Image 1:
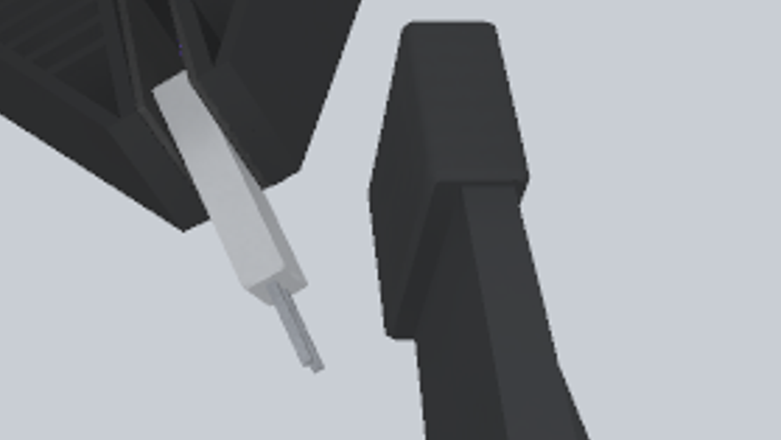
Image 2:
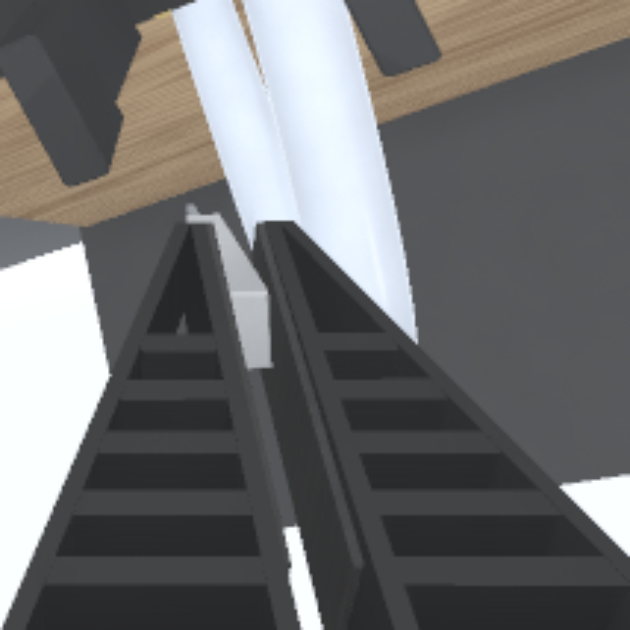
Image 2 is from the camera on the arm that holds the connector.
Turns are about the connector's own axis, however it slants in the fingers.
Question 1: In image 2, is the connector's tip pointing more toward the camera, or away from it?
Away
